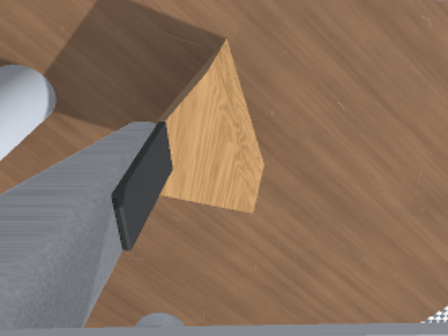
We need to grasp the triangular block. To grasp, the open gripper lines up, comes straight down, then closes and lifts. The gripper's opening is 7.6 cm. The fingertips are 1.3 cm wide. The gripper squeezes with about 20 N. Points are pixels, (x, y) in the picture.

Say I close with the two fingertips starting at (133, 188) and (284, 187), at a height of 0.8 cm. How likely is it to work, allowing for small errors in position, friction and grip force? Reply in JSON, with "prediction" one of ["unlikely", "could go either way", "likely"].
{"prediction": "unlikely"}
